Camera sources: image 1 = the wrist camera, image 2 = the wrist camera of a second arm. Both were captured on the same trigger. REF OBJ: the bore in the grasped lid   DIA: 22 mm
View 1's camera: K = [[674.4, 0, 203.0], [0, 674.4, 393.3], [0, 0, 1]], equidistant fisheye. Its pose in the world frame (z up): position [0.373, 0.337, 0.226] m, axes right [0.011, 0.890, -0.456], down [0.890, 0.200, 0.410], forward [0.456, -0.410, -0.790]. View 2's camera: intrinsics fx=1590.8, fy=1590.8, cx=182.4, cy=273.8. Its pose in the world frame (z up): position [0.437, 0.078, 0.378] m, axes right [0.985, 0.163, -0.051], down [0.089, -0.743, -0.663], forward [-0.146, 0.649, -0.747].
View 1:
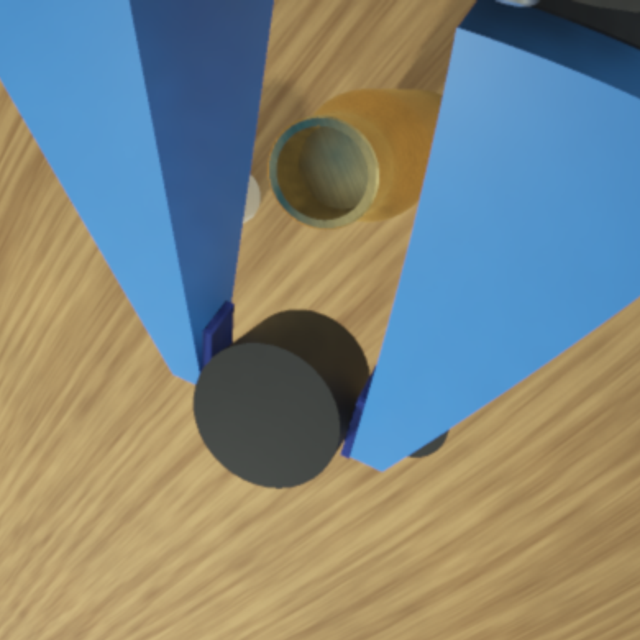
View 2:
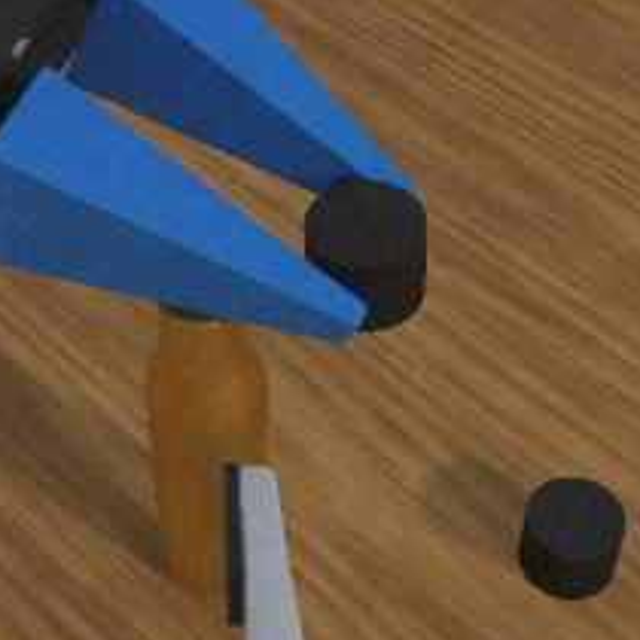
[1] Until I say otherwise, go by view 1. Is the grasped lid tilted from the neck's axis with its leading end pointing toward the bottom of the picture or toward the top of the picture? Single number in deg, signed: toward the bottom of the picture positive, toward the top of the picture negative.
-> 3

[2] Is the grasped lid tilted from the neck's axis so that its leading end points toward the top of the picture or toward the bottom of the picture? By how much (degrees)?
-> 3 deg down

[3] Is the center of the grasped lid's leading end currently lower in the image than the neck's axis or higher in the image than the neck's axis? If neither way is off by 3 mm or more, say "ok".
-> Lower

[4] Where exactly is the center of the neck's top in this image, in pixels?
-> (321, 173)

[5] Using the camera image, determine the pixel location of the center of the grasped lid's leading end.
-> (304, 374)

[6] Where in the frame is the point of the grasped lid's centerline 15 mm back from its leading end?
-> (274, 406)

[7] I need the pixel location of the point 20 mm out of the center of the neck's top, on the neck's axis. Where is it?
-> (279, 190)

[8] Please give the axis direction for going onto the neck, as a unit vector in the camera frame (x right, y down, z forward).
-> [0.46, -0.41, 0.79]

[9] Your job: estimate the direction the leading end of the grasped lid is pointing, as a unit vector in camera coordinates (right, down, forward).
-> [0.45, -0.37, 0.81]

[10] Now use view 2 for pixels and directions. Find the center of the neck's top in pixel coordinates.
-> (200, 291)

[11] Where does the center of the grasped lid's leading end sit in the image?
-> (366, 288)

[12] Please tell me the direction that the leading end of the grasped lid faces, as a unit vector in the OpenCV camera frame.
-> [0.10, 0.67, 0.74]

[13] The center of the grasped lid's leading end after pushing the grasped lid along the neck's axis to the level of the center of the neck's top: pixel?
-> (365, 304)

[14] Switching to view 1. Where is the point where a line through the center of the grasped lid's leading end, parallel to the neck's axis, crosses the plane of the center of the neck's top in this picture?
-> (314, 363)
